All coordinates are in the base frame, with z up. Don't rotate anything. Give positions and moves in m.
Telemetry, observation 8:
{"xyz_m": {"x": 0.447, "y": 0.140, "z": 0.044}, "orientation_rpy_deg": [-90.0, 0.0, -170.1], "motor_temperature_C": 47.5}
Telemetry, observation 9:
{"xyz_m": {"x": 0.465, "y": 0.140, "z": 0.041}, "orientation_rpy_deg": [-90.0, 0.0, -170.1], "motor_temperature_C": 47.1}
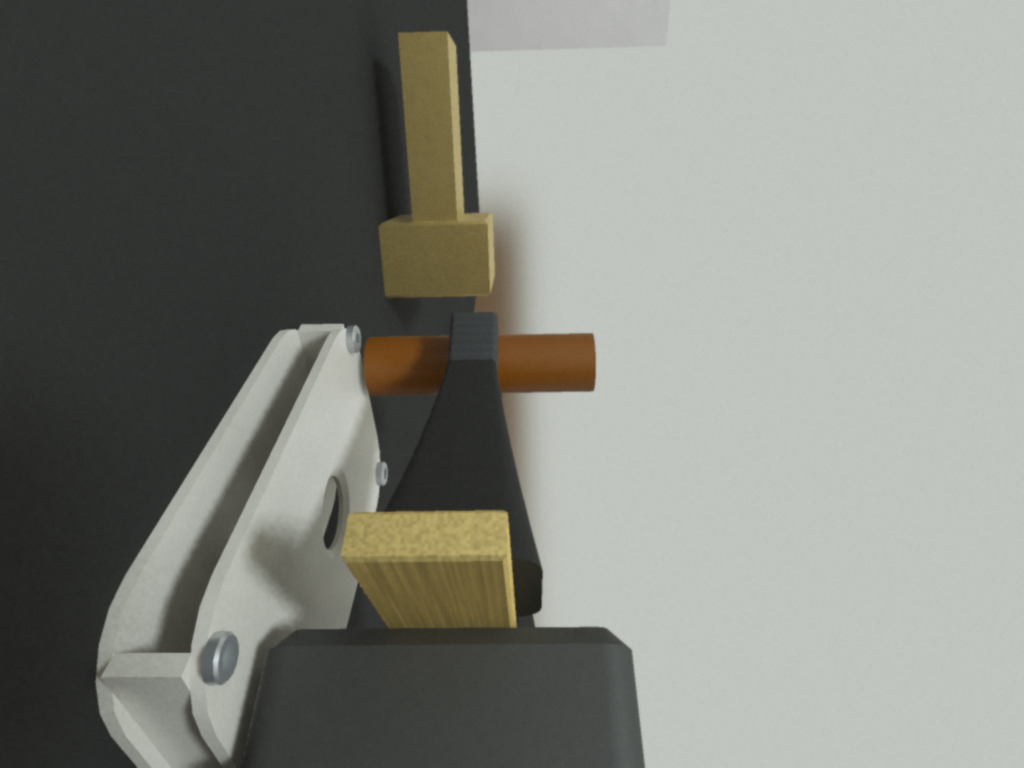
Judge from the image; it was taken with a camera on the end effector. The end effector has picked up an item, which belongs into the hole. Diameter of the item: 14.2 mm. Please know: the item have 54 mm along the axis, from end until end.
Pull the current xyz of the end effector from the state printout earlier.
{"x": 0.465, "y": 0.140, "z": 0.041}
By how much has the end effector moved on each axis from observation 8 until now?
{"x": 0.018, "y": 0.000, "z": -0.003}
